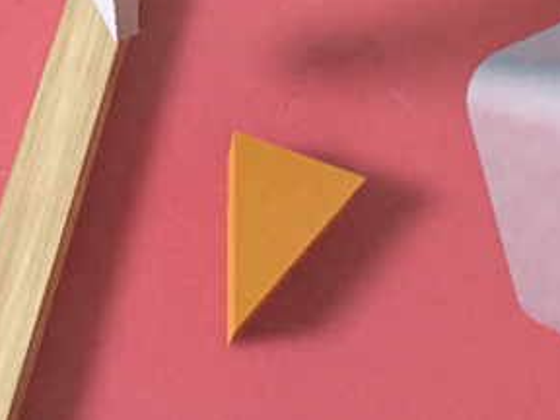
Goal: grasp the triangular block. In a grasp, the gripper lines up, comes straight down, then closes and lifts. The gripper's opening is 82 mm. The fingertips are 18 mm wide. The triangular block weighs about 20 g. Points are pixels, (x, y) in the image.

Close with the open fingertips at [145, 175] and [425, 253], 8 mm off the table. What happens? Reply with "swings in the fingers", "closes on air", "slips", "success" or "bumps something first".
success
